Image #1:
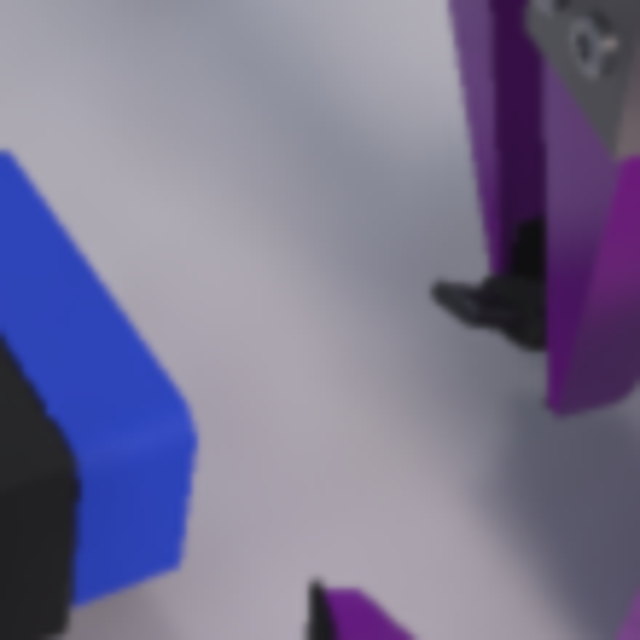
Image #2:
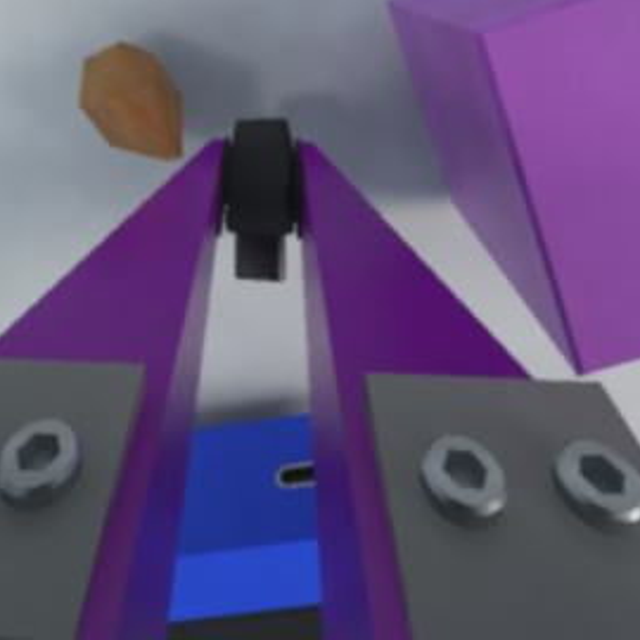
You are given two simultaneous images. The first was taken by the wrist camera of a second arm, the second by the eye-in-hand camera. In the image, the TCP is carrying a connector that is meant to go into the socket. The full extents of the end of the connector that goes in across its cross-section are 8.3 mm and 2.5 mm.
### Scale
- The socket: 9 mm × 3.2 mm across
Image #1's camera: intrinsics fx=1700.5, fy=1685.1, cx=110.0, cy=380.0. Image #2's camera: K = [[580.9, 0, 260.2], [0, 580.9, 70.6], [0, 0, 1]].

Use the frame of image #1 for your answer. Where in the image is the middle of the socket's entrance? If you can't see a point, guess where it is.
(138, 424)
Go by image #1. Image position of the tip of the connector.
(452, 302)
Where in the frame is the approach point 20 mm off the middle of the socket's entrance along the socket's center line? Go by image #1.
(315, 363)
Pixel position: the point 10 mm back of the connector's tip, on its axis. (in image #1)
(525, 313)
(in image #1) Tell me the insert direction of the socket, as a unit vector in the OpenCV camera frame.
[-0.89, 0.30, -0.34]
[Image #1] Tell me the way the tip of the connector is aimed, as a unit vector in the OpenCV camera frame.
[-0.88, -0.09, -0.47]
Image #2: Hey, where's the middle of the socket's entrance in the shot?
(305, 474)
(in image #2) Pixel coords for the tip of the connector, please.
(259, 279)
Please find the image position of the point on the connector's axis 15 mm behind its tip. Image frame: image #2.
(261, 181)
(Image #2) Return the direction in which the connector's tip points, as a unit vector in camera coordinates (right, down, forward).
[-0.02, 0.98, -0.19]
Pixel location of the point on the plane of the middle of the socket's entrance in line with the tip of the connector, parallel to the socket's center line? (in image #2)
(301, 480)
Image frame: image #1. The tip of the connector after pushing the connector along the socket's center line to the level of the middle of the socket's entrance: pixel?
(135, 411)
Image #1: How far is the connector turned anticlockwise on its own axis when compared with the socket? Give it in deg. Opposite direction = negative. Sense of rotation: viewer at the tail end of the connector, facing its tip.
-16
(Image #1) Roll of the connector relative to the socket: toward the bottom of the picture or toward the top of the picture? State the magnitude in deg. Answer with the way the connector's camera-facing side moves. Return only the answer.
16° up
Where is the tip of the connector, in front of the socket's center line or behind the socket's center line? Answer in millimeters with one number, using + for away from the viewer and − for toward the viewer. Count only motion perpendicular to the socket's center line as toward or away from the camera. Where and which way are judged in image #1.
0
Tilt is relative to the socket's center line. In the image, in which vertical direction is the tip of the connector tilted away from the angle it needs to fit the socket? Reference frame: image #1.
Up
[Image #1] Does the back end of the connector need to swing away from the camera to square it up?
No
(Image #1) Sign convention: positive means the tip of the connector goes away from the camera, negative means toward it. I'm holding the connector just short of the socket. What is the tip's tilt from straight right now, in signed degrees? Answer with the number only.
-11
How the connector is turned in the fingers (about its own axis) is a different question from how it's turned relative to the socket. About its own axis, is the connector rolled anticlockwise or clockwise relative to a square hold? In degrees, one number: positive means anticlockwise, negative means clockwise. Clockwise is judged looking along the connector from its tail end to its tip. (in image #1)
-20
